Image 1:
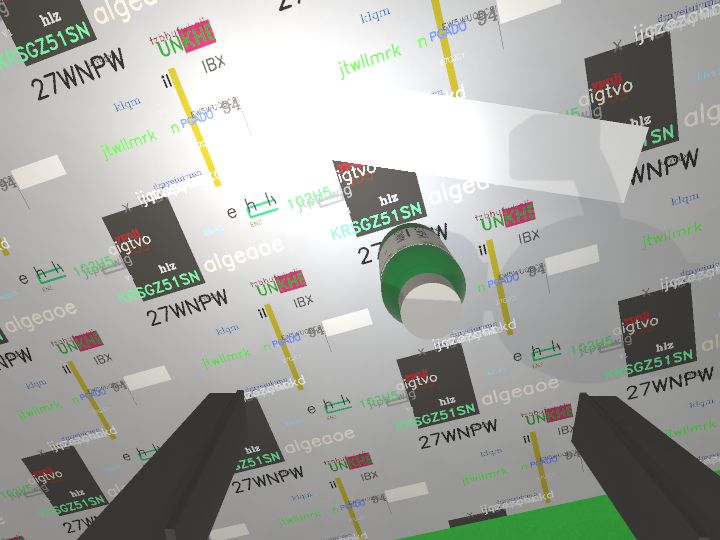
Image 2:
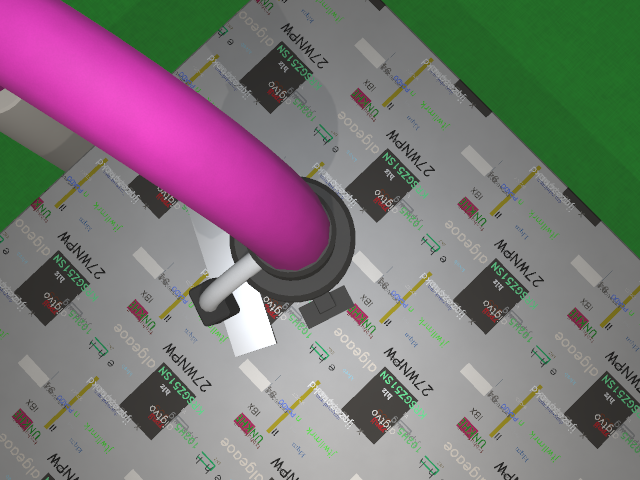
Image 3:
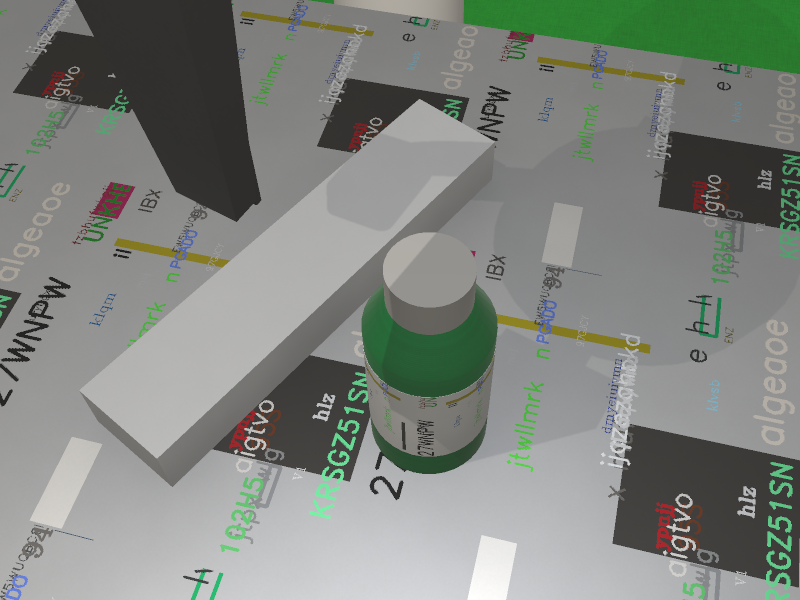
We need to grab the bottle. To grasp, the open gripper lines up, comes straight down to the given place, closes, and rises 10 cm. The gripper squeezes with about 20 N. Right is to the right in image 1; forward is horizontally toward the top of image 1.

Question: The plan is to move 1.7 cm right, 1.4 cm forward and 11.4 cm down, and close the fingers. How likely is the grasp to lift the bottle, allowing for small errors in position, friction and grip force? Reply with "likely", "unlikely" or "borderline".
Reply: unlikely
